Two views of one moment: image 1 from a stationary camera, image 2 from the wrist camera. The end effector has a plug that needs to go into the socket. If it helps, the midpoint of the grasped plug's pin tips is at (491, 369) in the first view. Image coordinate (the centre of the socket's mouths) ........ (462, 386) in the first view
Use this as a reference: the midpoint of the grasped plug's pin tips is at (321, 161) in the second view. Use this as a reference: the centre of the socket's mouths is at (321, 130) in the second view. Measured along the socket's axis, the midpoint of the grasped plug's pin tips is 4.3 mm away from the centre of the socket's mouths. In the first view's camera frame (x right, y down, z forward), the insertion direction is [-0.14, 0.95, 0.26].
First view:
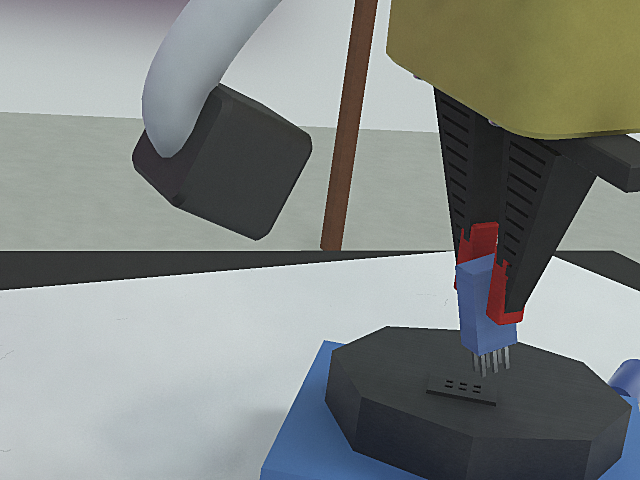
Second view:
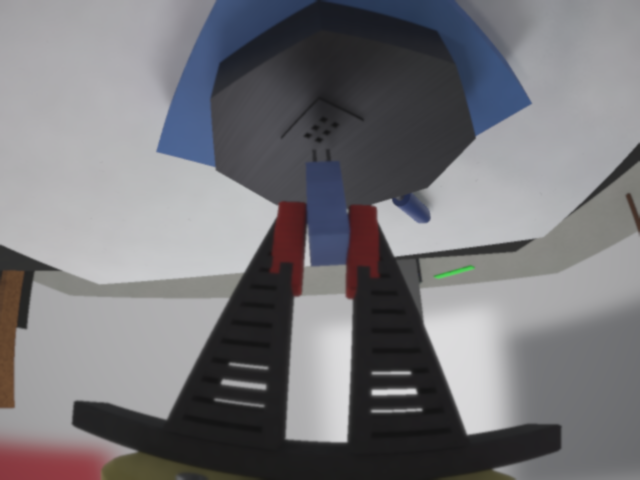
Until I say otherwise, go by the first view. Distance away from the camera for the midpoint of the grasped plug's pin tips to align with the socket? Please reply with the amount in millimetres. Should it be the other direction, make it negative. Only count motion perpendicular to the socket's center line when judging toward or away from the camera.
-4
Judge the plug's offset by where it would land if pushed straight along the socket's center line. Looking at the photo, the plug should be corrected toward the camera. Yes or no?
Yes
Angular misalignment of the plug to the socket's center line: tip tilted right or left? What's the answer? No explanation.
Right
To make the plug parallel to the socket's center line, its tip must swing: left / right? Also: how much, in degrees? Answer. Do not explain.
Left, 13 degrees
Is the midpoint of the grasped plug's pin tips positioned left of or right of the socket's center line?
Right
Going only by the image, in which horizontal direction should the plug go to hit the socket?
Leftward
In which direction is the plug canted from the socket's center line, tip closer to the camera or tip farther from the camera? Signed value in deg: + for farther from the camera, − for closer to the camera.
10
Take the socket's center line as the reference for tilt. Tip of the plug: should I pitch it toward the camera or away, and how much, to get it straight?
Toward, 10°
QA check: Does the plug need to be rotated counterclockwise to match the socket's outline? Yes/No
No
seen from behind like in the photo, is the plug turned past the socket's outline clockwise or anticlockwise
anticlockwise
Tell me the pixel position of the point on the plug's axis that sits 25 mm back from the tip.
(484, 279)
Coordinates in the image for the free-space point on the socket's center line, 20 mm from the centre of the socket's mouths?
(476, 311)
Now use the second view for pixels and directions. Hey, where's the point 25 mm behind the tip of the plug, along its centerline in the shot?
(327, 234)
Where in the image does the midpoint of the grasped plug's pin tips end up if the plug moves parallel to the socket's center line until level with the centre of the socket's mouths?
(320, 148)
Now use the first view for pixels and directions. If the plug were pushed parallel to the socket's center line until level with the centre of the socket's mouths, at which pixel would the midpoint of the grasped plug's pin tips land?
(488, 385)
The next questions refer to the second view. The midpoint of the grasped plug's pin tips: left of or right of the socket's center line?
Left
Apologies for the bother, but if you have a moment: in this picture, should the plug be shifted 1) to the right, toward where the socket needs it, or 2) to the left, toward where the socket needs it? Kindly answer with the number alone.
1
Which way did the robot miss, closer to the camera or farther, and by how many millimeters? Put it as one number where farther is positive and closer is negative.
+8 mm
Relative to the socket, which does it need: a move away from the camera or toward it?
toward
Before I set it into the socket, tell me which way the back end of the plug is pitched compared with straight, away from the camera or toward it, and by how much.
Toward the camera by 16°
